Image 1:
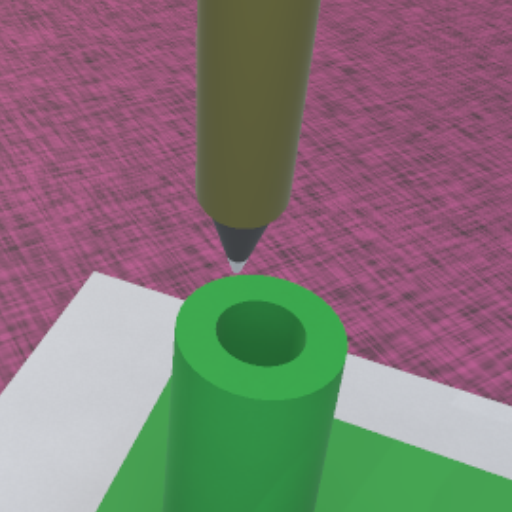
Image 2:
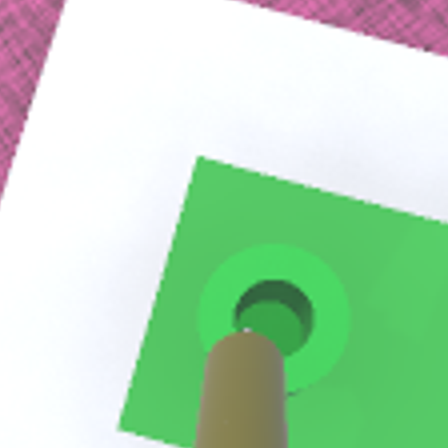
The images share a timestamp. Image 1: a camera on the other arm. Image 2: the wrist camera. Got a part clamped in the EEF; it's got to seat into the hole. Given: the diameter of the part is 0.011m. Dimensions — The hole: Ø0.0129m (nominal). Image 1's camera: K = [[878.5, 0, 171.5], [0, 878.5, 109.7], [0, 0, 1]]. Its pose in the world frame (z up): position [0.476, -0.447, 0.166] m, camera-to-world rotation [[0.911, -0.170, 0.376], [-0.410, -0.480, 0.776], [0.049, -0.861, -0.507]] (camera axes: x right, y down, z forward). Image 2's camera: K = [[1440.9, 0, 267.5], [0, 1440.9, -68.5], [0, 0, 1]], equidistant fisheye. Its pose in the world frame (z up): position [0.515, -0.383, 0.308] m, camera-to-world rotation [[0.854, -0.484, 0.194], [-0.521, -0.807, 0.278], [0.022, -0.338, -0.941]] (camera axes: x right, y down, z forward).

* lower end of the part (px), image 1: [236, 269]
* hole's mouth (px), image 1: [261, 332]
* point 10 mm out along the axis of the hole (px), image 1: [268, 278]
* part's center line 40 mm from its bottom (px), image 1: [253, 63]
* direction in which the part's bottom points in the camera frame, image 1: [0.02, 0.64, 0.77]
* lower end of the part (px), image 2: [246, 331]
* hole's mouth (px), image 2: [274, 318]
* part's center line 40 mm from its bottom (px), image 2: [242, 421]
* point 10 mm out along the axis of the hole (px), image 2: [275, 313]
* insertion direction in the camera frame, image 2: [-0.02, 0.34, 0.94]
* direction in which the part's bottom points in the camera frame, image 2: [0.00, -0.01, 1.00]
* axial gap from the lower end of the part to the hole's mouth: 13 mm
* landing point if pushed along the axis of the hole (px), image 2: [246, 336]
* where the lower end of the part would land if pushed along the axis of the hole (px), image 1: [228, 343]
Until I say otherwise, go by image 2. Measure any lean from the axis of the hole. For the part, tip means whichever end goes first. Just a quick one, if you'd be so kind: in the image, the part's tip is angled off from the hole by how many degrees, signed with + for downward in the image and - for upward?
-20°
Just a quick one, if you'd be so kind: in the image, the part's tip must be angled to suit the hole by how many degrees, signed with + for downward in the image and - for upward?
+20°
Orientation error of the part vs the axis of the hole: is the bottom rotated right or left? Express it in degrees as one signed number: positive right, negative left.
1
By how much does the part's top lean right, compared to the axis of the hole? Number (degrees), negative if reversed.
-1
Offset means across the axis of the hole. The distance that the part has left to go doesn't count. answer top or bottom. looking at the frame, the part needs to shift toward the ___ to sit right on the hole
top
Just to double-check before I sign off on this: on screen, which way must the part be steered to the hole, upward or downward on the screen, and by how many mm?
Upward, 3 mm
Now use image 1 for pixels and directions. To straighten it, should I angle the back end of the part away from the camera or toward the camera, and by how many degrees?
Away from the camera, 20 degrees
